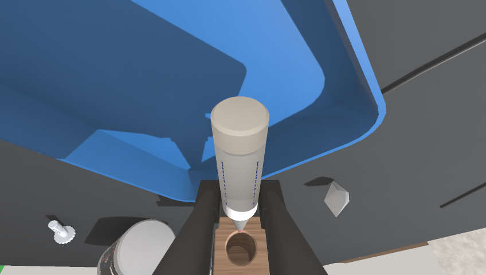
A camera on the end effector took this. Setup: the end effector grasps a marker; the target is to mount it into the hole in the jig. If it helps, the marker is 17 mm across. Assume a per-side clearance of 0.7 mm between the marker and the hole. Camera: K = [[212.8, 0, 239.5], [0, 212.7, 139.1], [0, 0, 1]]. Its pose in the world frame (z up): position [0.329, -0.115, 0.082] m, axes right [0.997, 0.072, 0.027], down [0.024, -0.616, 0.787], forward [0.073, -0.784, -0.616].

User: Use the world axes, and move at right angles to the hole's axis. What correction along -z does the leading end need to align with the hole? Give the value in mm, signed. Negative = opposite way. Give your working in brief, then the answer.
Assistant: Move right ≈ 1.1 mm, along [1.00, 0.00, 0.03]
Move toward the bottom of the picture ≈ 8.0 mm, along [-0.03, 0.00, 1.00]
z: 1.1 × 0.03 + 8.0 × 1.0 = 8.0 mm
Final answer: -8.0
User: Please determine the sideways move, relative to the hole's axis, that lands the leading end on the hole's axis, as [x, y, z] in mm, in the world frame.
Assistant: [0.9, 0.0, 8.0]
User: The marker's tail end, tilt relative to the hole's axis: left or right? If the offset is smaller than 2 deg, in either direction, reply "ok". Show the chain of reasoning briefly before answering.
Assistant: Leading end at [239, 231]
50 mm back along its center line: [239, 192]
If it were straight, that would be at [248, 200]
The difference has a component of 8.0 px left
At about 2.23 px/mm, that's 8.0 / 2.23 = 3.6 mm
Its tail end leans asin(3.6 / 50) = 4° that way, so its leading end points right
Final answer: Left
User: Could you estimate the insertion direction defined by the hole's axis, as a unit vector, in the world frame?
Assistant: [0.00, -1.00, 0.00]
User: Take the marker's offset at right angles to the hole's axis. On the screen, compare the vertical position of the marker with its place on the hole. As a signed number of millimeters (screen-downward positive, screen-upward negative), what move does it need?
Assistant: +8.0 mm
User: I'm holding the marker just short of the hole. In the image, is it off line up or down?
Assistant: up
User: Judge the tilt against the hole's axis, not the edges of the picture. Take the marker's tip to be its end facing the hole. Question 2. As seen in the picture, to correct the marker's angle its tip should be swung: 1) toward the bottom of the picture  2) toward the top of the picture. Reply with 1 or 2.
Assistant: 2
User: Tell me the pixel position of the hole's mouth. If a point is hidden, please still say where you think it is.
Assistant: [241, 247]
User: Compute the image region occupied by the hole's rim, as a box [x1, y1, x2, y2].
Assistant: [226, 231, 255, 264]
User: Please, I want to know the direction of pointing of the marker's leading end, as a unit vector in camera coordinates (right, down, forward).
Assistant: [0.00, 0.67, 0.74]
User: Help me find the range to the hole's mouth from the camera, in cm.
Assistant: 14.8 cm
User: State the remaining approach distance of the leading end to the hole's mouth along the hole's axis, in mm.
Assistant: Hard to tell when looking along the axis: about 0 to 13 mm. A side view would settle it.
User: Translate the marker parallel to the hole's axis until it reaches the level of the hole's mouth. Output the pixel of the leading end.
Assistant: [239, 233]
